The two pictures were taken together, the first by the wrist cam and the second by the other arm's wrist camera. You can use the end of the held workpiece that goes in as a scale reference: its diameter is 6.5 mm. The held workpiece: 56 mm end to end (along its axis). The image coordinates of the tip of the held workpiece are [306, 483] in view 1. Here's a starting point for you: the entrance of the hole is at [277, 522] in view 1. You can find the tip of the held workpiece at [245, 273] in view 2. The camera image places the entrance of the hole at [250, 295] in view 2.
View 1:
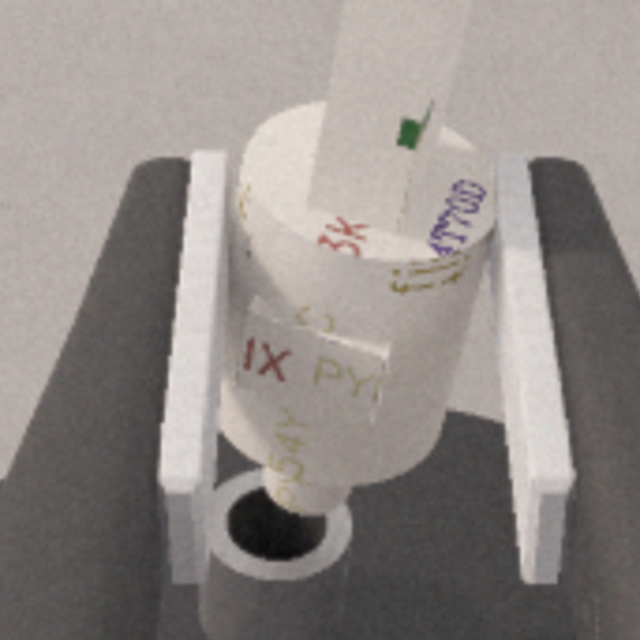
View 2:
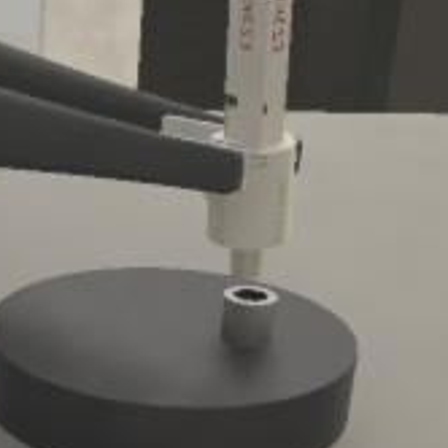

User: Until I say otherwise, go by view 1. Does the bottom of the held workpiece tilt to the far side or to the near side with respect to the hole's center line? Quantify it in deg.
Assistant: 0°

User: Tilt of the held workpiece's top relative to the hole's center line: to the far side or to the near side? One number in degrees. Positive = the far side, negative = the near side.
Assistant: 0

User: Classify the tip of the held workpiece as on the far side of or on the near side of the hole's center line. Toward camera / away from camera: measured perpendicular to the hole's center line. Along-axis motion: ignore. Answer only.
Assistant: Near side

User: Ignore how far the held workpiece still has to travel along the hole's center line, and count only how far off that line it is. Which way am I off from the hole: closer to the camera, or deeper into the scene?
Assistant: Closer to the camera.

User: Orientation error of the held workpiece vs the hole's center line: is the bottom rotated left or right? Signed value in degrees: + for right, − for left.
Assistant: -6

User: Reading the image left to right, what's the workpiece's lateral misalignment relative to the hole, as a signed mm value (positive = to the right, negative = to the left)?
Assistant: +2 mm

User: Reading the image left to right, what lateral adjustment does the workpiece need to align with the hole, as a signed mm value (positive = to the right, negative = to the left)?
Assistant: -2 mm
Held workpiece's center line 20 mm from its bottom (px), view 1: [351, 276]
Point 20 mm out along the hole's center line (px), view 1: [289, 321]
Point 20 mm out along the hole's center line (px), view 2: [261, 203]
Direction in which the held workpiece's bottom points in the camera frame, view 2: [0.03, 0.84, 0.55]
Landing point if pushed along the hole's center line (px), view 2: [243, 296]
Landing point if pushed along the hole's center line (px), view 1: [302, 531]

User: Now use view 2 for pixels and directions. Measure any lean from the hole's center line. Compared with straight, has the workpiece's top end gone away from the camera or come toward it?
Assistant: Toward

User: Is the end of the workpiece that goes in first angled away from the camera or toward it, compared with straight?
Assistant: away
